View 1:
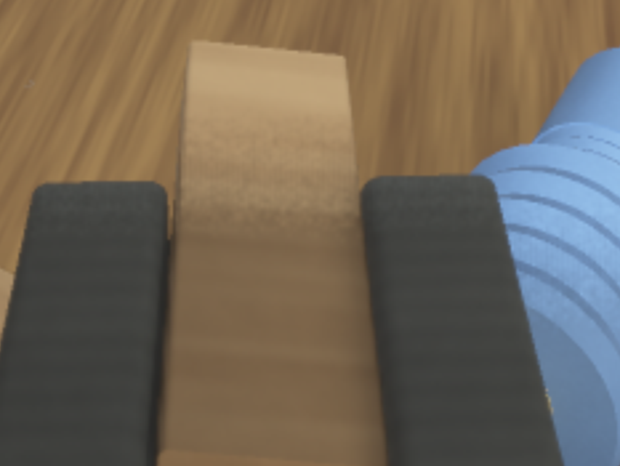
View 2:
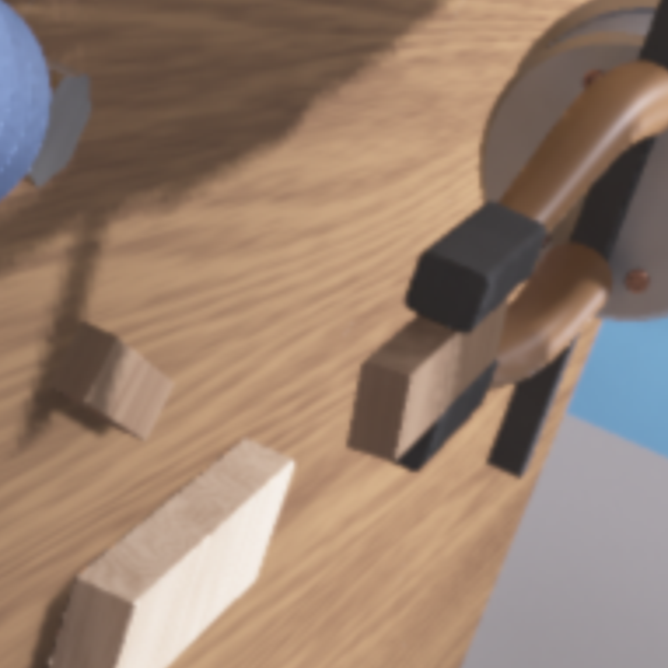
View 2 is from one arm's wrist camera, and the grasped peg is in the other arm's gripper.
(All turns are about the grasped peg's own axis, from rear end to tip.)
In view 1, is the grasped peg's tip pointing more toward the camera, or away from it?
Away
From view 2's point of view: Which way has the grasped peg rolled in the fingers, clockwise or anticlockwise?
Anticlockwise
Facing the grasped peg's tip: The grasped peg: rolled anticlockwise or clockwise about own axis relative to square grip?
Anticlockwise
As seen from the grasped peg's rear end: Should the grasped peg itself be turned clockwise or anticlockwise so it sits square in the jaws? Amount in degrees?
Anticlockwise, 7.9°
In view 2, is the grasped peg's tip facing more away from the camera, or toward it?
Toward
